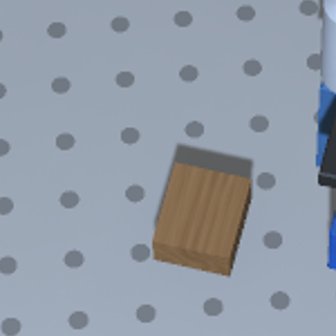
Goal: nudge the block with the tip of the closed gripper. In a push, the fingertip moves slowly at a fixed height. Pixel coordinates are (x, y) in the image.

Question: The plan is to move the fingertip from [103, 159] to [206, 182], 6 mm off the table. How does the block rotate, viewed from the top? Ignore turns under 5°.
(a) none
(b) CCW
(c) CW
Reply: c
